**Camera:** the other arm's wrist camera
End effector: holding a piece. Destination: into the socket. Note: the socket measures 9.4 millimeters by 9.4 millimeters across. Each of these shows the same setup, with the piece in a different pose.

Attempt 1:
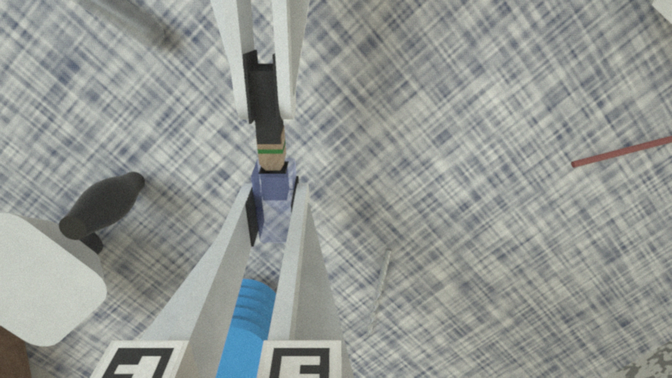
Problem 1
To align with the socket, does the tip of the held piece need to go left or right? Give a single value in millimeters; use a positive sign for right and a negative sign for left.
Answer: 0
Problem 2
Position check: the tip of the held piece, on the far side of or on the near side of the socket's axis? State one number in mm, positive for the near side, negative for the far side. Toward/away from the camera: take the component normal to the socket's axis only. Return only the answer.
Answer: 0
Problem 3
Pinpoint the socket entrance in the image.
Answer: (273, 167)
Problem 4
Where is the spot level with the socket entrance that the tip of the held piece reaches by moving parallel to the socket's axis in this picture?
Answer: (273, 167)
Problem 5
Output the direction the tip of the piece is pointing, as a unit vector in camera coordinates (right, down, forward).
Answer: [0.00, 0.85, 0.53]

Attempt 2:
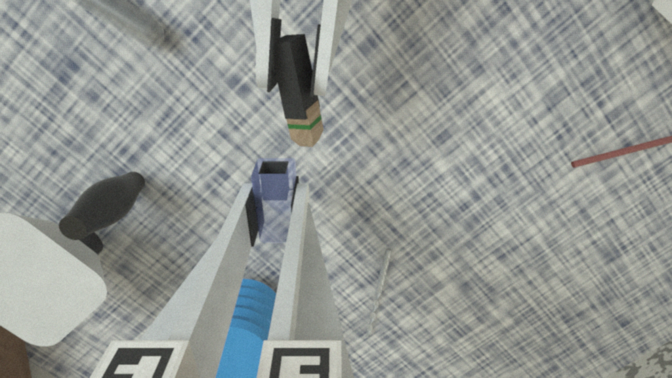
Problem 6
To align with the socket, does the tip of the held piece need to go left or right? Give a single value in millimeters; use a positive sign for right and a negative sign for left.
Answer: -14
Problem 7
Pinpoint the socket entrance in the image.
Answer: (273, 167)
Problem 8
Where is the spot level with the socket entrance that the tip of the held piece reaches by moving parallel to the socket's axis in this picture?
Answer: (310, 165)
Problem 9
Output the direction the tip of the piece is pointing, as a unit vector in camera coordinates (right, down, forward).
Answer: [0.15, 0.83, 0.54]

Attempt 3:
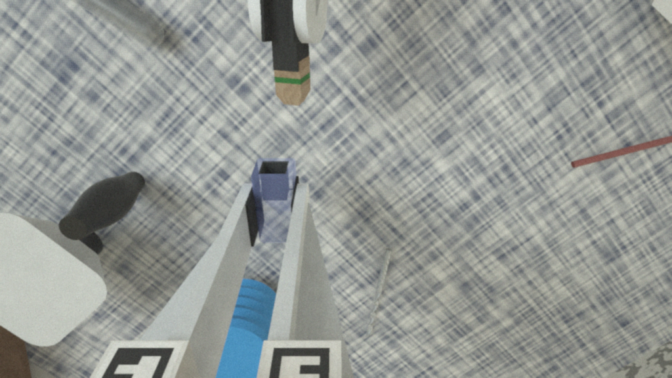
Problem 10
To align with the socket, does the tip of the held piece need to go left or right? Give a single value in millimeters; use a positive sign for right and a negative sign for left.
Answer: -9
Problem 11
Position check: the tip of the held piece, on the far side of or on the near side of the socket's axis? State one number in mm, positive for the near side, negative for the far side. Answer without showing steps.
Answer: 1
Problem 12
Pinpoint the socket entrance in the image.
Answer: (273, 167)
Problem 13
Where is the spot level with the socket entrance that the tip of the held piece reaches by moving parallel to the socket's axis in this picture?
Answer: (298, 167)
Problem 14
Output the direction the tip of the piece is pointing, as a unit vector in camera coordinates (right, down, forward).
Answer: [0.00, 0.85, 0.52]

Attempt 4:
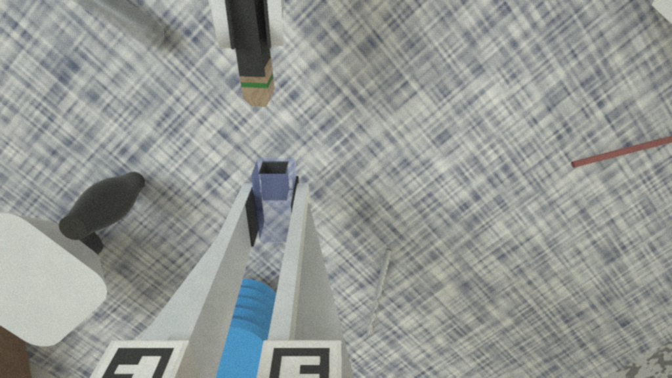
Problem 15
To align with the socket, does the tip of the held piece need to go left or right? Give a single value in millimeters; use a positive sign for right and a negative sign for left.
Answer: 2
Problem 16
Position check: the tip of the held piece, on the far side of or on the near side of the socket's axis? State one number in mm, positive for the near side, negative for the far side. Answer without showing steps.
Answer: -5
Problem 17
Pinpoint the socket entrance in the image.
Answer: (273, 167)
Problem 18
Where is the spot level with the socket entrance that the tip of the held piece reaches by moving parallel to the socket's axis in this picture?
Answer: (267, 162)
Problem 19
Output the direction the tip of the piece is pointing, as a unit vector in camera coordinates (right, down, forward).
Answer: [0.01, 0.78, 0.63]

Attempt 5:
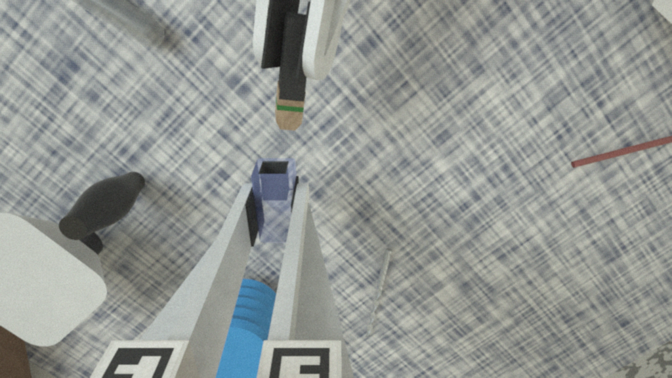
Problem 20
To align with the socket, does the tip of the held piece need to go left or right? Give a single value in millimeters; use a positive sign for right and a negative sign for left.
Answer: -6
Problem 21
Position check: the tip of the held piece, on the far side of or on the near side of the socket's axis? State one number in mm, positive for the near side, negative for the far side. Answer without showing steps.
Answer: 0
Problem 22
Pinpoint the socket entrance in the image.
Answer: (273, 167)
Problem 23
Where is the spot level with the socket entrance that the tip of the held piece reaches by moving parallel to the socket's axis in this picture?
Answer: (289, 165)
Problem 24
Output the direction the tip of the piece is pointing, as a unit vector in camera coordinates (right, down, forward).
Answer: [-0.16, 0.83, 0.53]

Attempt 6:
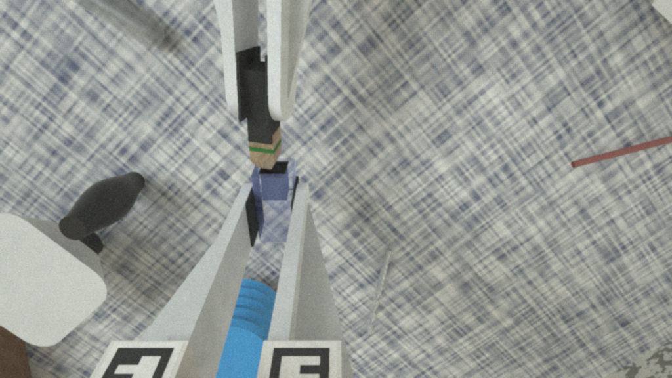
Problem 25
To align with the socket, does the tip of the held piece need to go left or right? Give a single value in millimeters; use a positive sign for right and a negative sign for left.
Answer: 3
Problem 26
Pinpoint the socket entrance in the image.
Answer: (273, 167)
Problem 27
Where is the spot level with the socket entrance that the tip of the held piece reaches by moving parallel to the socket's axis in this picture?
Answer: (267, 167)
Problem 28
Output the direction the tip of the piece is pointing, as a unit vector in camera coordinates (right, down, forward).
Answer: [-0.05, 0.82, 0.58]

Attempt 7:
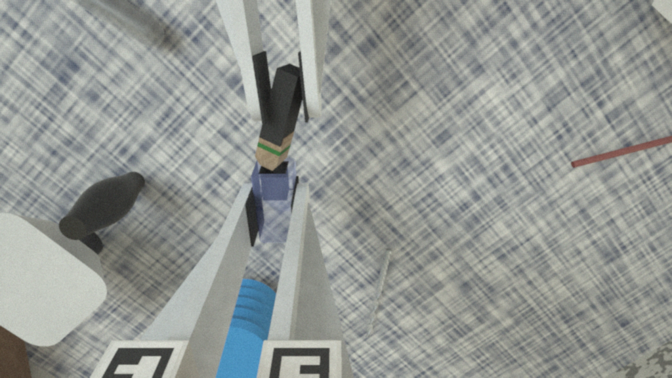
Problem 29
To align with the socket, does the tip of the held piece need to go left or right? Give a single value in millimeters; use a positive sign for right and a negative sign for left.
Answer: 2
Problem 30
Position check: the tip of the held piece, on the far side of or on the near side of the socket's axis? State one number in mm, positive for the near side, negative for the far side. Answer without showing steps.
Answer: 0
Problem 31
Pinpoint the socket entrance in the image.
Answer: (273, 167)
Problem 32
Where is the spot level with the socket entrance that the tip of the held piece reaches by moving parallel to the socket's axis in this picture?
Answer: (269, 167)
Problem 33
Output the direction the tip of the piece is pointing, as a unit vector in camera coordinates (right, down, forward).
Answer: [-0.30, 0.80, 0.51]
